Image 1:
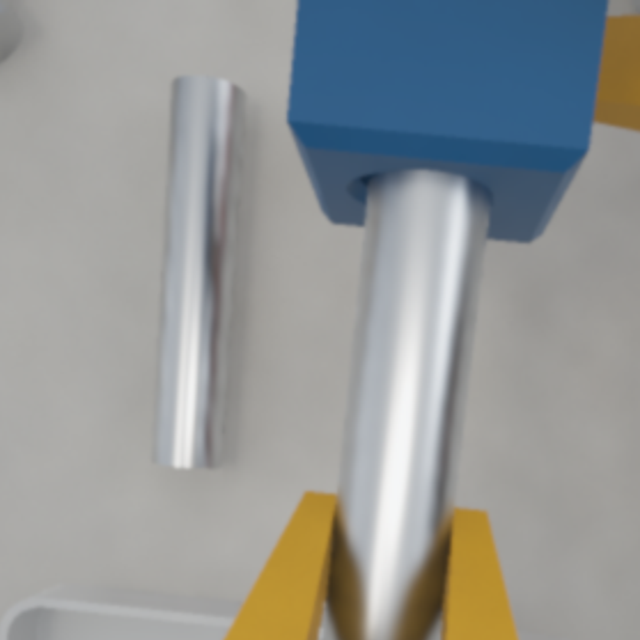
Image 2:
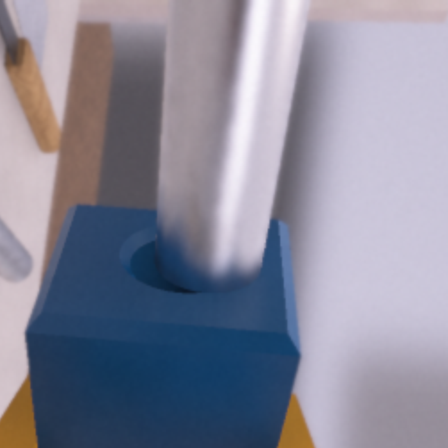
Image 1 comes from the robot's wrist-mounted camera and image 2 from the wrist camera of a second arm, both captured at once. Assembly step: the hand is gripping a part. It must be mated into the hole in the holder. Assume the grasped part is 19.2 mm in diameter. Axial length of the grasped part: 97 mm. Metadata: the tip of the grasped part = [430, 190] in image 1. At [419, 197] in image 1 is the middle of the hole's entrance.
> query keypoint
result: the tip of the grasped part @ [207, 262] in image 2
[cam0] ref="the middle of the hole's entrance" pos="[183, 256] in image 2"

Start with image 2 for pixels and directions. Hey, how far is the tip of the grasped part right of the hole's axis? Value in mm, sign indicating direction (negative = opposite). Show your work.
Tip at [207, 262], hole at [183, 256]
Gap along the axis ≈ 0.1 mm
Pushed straight in, it lands at [207, 263]
Its miss has a component of 24.0 px right
Scale that way ≈ 5.52 px/mm
Offset = 24.0 / 5.52 = 4.3 mm
Answer: 4.3
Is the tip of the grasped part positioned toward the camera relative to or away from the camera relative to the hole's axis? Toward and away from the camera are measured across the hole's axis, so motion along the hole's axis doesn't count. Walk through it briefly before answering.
Image 2: tip at [207, 262], hole at [183, 256]
Image 1: tip at [430, 190], hole at [419, 197]
Let g be the gap along the axis, d the offset away from image 2's camera, and s the offset to the right in image 2
s ≈ 4.4 mm
In image 2 it looks -0.8 mm out along the axis: 0.85 g + 0.52 d - 0.01 s = -0.8
In image 1 it looks 1.5 mm across the axis (right is positive): -1.0 d - 0.02 s = 1.5
Solving: g = 0.1 mm, d = -1.6 mm
Answer: Toward
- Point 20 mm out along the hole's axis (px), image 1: [405, 323]
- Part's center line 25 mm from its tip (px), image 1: [412, 353]
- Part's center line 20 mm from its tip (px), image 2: [220, 152]
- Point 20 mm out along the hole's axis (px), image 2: [193, 147]
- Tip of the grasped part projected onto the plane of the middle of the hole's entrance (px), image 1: [430, 189]
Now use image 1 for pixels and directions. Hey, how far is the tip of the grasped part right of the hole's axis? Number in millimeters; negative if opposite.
1.6
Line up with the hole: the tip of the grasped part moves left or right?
Left
